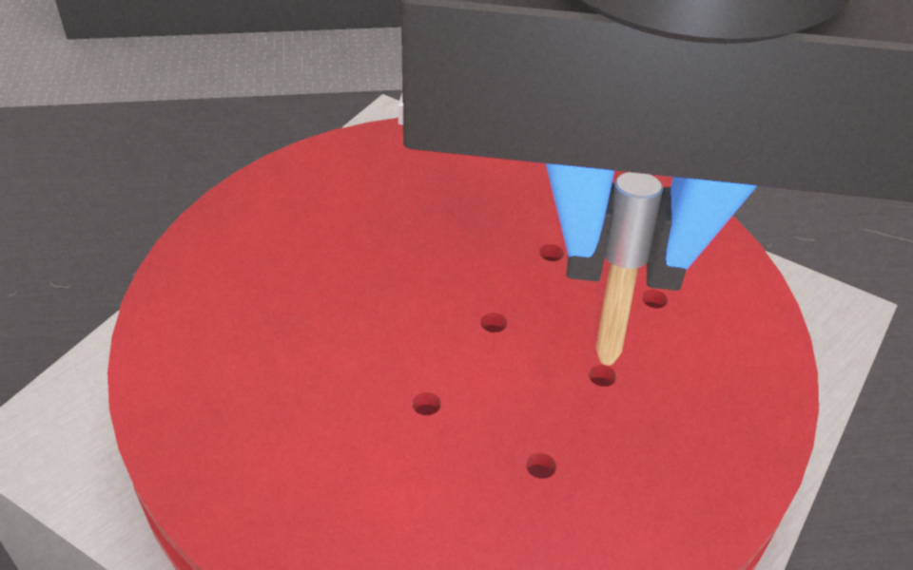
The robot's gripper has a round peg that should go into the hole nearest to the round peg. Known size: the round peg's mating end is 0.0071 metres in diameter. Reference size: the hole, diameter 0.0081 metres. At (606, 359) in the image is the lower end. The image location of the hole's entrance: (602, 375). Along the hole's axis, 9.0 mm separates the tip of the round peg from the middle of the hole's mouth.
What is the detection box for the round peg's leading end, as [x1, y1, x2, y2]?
[599, 354, 614, 365]
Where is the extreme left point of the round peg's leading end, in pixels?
(599, 358)
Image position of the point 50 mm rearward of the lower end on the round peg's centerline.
(634, 211)
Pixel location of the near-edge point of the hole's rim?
(600, 386)
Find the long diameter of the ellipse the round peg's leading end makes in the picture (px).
15 px
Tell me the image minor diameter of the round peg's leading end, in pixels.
10 px
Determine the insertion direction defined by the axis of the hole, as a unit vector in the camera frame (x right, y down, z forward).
[-0.03, 0.69, 0.72]
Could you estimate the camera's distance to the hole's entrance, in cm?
27.7 cm
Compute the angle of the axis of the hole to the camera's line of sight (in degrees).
40 degrees
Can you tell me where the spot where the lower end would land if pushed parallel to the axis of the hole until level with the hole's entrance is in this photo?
(602, 379)
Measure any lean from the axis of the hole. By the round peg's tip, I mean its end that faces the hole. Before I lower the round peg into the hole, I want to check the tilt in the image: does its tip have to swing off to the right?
No
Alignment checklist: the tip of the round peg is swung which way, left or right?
right
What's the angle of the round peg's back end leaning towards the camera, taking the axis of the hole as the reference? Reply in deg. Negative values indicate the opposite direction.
-7
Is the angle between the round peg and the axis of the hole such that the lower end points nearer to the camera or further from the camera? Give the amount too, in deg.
nearer, 7 degrees
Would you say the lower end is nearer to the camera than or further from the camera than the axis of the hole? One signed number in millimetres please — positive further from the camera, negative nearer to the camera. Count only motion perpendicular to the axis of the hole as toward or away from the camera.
-2
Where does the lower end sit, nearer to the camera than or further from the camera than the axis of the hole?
nearer
